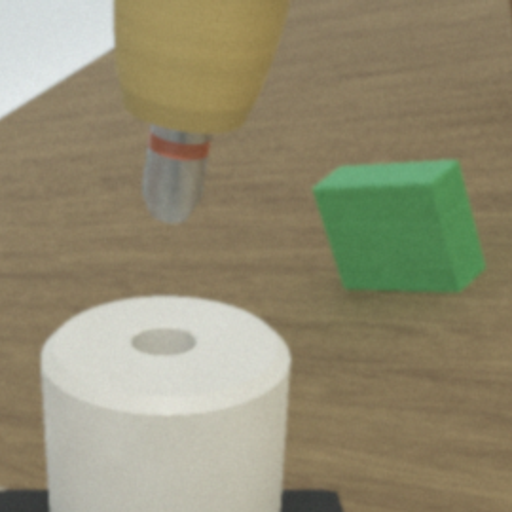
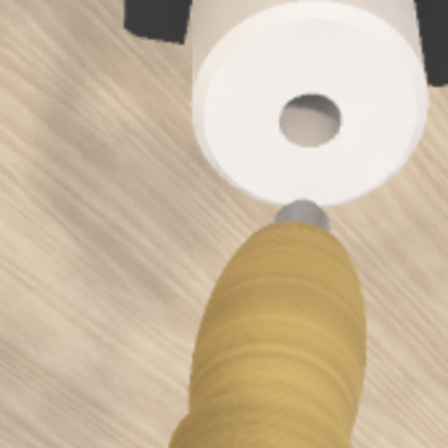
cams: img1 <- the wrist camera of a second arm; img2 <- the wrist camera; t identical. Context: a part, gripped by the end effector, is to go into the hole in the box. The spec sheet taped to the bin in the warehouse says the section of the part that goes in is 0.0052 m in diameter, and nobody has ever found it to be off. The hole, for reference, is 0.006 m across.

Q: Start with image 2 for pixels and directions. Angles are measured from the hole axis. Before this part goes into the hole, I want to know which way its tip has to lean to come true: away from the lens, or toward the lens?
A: Toward the lens
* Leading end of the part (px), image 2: [303, 214]

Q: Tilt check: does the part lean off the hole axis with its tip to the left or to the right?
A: Right

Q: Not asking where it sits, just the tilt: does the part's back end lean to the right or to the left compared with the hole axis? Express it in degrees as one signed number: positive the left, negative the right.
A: 7.2
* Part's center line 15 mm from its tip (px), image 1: [194, 39]
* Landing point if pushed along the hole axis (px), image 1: [168, 325]
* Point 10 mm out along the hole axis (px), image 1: [164, 234]
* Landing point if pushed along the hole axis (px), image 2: [299, 148]
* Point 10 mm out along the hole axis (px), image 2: [314, 183]
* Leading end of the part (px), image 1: [168, 215]
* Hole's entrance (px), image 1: [163, 340]
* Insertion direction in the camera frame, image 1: [0.00, 0.81, 0.58]
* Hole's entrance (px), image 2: [310, 122]

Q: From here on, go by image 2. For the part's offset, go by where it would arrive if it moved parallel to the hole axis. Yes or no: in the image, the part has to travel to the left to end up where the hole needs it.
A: No
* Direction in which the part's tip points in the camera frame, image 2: [0.12, -0.71, 0.69]
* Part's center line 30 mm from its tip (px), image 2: [270, 418]

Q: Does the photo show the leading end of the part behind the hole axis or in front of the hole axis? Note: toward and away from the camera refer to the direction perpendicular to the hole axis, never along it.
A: Behind

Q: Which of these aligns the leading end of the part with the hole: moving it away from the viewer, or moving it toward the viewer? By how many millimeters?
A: Toward, 2.8 mm
